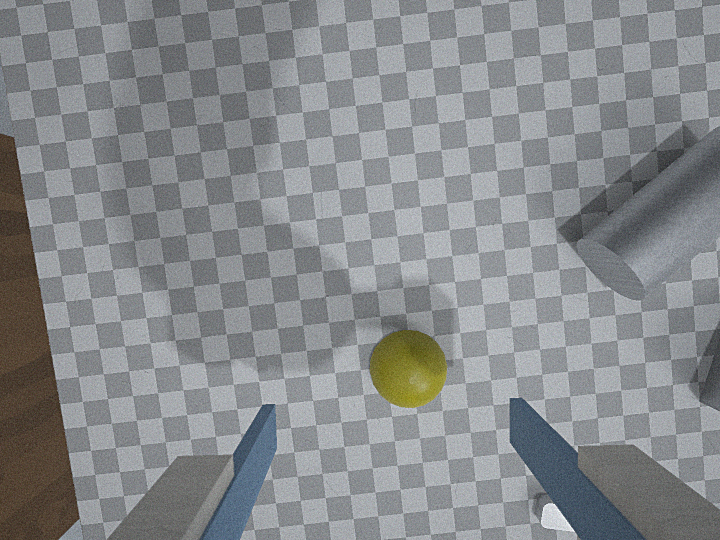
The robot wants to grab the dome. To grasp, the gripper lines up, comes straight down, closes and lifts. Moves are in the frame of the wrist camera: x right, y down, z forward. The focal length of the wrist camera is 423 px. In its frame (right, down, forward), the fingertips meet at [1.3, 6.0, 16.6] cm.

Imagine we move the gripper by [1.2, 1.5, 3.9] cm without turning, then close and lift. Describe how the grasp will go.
The fingers miss it, and close on air.
